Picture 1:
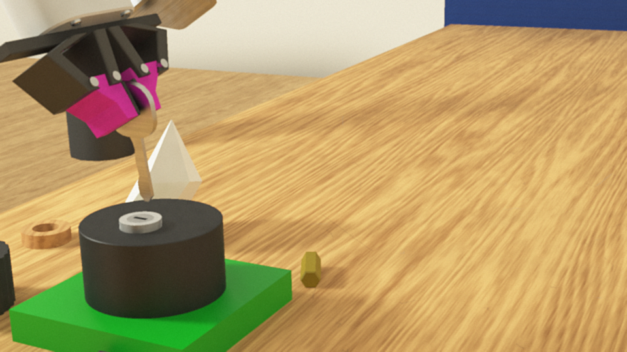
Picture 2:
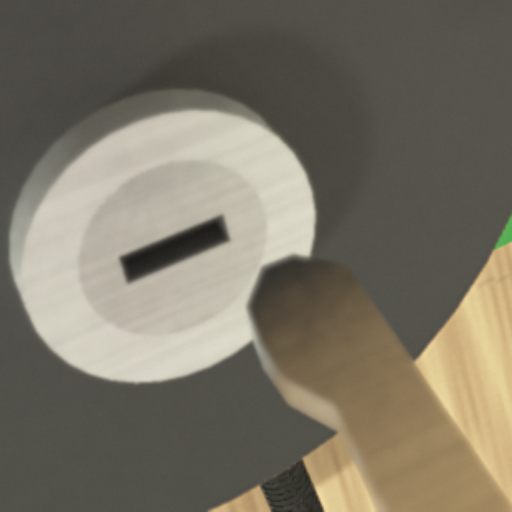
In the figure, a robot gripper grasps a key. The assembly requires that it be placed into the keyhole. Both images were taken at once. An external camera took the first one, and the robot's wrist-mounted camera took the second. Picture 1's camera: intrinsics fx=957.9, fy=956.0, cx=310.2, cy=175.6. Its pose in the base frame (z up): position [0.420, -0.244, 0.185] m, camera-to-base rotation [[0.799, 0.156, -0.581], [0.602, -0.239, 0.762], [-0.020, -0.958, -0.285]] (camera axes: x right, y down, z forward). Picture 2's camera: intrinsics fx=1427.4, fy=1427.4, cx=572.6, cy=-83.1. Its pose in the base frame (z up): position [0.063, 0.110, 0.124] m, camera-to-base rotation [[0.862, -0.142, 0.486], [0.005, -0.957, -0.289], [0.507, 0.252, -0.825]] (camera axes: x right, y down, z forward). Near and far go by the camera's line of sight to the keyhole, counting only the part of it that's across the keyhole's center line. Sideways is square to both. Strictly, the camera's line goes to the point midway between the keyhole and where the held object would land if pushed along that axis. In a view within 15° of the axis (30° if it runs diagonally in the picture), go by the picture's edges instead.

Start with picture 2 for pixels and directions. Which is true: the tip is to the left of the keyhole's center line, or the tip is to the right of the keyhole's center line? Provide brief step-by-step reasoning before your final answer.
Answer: Tip at (279, 271), keyhole at (175, 248)
Gap along the axis ≈ 9.5 mm
Pushed straight in, it lands at (234, 211)
Its miss has a component of 69.8 px to the right
Scale that way ≈ 14.89 px/mm
Offset = 69.8 / 14.89 = 4.7 mm
Answer: right

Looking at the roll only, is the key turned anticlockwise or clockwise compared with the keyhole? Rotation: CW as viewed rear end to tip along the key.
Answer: clockwise

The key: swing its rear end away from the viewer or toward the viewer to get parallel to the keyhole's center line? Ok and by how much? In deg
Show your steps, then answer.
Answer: If it were straight, the key would be seen about 34° from end-on
It's seen about 43° from end-on
Its rear end leans 43 - 34 = 9° away from the viewer, so its tip points toward the viewer
Answer: toward, 9°

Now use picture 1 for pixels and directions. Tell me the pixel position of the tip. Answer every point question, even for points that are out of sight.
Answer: (147, 200)

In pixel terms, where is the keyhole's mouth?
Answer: (140, 218)

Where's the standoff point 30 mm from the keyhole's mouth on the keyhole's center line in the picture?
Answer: (135, 159)

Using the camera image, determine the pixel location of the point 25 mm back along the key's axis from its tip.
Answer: (138, 153)

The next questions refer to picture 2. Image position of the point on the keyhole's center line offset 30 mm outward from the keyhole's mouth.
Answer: (332, 499)

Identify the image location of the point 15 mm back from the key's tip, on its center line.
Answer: (373, 423)

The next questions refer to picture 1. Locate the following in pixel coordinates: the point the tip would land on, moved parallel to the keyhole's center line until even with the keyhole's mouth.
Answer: (149, 219)

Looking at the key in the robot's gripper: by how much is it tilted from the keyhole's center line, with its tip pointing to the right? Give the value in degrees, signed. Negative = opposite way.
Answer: 6
